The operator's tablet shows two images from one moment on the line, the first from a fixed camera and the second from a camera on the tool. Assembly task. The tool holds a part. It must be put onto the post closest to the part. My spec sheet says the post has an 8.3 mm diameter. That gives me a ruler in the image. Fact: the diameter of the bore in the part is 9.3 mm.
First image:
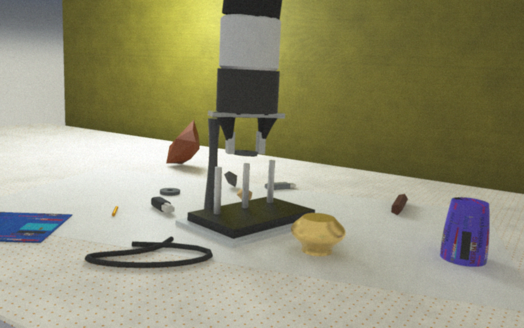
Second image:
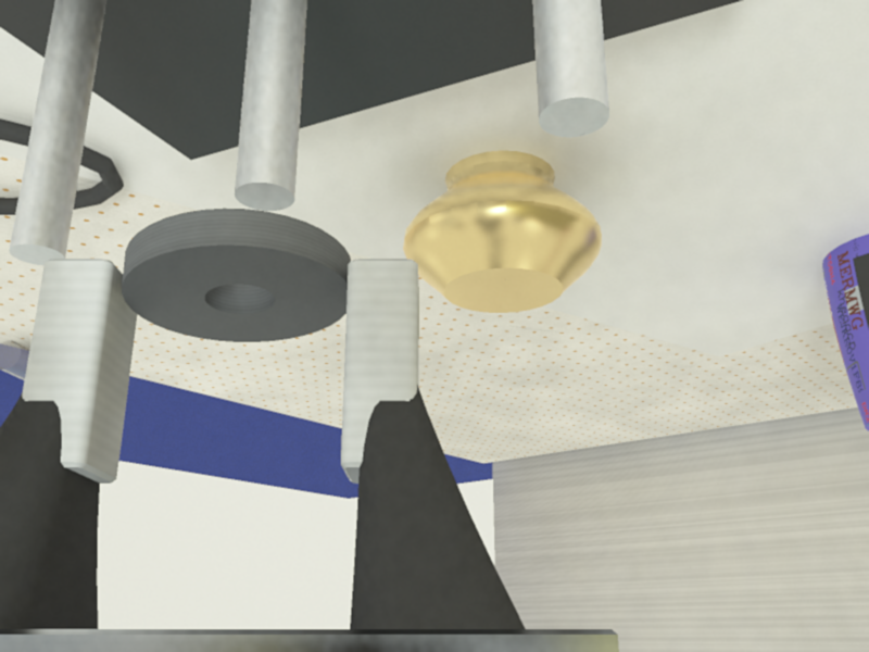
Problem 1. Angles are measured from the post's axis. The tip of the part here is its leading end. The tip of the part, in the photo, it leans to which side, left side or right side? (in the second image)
left
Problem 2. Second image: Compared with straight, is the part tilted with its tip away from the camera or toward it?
It's tilted with its tip away from the camera.
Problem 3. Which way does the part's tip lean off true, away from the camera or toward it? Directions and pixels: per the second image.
Away
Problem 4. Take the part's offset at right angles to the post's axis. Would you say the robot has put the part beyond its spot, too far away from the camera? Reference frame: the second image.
Yes
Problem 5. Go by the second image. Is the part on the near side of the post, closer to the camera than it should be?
No
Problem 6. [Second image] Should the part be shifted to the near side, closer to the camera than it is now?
Yes
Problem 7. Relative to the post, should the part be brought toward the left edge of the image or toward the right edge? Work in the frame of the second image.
It should be brought toward the right edge.
